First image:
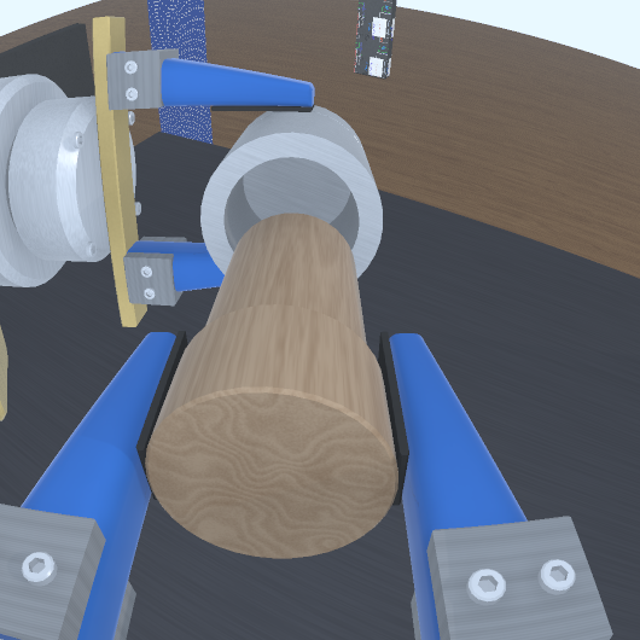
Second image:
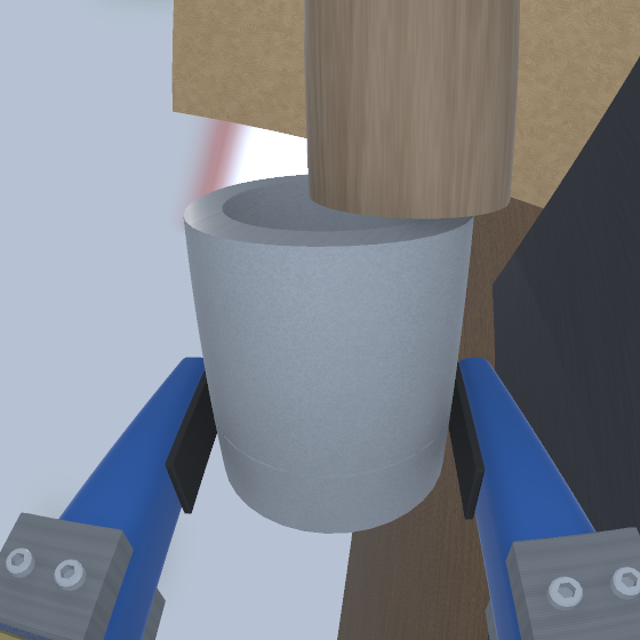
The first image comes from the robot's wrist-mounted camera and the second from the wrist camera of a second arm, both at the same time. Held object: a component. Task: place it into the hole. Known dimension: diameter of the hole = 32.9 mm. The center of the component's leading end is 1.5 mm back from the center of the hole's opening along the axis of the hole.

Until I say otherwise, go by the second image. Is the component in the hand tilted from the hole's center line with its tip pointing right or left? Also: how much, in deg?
1 degree right
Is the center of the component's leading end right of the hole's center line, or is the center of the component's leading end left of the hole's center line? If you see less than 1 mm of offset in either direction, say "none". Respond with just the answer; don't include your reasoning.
right
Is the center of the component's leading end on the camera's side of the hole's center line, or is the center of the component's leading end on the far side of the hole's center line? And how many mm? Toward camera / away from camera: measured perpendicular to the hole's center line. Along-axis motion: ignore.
0.8 mm to the far side
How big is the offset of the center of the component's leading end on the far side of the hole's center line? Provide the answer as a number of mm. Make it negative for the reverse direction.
0.8
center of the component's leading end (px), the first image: (293, 272)
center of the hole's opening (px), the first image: (291, 223)
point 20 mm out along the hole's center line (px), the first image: (286, 257)
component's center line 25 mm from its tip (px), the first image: (287, 323)
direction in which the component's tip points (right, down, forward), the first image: [-0.01, -0.45, 0.89]
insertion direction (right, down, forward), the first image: [-0.01, -0.47, 0.88]
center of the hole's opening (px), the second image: (328, 200)
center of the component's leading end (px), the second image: (409, 191)
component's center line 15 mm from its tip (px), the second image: (411, 95)
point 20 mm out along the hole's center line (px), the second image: (329, 70)
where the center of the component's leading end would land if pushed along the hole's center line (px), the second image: (409, 200)
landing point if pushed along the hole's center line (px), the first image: (293, 269)
